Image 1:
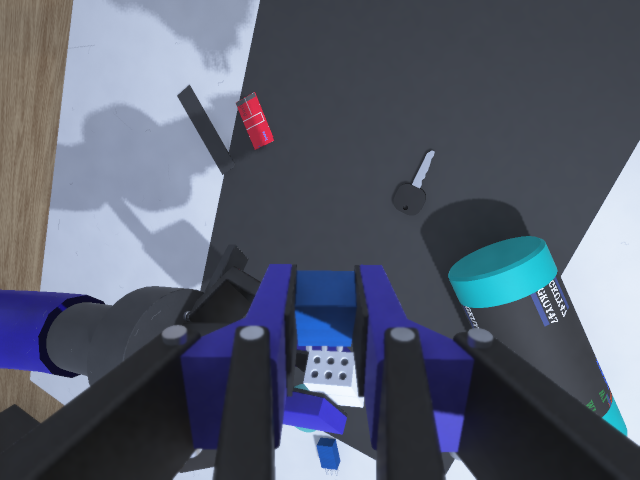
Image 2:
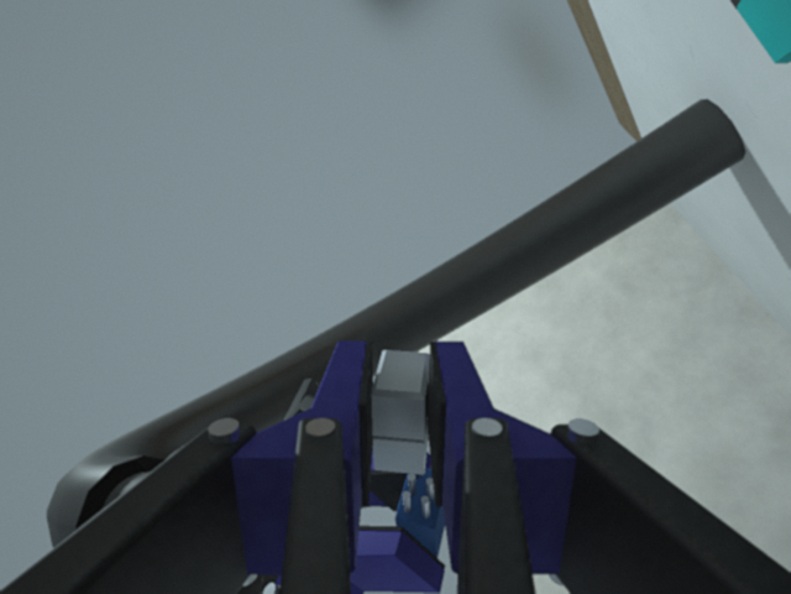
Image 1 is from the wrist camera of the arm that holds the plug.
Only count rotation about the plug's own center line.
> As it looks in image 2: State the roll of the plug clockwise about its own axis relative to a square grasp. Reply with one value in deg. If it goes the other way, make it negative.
0
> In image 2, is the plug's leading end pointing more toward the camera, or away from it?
toward
